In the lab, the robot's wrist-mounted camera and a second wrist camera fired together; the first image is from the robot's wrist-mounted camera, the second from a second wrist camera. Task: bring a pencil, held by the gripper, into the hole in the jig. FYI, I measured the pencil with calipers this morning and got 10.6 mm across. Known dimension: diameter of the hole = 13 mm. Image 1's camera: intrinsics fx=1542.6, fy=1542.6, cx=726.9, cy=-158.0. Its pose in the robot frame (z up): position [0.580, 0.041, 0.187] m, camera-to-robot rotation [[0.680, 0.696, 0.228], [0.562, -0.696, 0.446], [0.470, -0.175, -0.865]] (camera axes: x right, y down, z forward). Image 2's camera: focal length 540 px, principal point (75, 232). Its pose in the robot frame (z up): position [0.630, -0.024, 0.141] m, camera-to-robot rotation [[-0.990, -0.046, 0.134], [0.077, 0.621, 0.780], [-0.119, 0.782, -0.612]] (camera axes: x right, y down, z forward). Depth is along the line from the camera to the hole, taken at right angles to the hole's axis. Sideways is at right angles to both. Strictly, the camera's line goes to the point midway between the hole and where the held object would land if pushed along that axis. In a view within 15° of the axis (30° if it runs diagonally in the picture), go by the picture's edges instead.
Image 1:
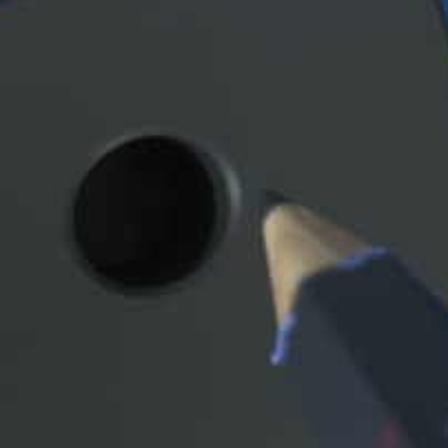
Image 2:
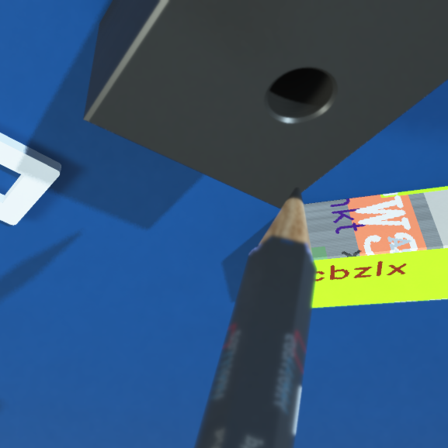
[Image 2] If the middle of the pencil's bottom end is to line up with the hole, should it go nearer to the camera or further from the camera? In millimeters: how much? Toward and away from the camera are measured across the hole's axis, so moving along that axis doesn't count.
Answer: 3 mm nearer

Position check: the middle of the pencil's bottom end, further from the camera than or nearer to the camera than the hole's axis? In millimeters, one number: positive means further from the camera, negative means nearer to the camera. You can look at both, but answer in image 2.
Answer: +3

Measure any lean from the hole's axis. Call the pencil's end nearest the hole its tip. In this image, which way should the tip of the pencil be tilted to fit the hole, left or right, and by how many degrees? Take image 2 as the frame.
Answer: Left, 10 degrees

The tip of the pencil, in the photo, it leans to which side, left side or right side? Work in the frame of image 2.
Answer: right

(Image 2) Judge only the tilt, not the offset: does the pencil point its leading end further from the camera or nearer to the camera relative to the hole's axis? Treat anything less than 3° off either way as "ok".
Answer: further

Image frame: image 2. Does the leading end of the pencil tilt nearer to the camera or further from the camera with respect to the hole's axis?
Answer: further

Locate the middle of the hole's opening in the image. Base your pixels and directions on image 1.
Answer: (154, 211)

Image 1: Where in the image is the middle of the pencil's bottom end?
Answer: (267, 196)

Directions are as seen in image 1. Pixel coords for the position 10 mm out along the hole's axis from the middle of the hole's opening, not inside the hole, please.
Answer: (173, 215)

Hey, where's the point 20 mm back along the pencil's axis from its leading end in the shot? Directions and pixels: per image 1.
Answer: (346, 312)

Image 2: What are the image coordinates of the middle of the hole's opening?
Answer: (300, 96)

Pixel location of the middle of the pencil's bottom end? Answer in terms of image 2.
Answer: (297, 189)

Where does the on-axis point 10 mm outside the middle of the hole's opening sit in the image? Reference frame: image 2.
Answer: (306, 127)

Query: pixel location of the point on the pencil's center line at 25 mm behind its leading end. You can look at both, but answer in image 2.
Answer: (280, 272)

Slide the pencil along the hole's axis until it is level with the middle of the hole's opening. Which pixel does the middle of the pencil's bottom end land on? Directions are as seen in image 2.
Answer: (283, 112)

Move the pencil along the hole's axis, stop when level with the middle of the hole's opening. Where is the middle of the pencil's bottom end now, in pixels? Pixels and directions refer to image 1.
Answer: (212, 190)

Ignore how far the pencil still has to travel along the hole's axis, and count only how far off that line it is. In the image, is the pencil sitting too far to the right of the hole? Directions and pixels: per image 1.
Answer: Yes

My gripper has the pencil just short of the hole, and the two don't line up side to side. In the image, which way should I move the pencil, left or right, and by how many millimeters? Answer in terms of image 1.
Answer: Left, 5 mm
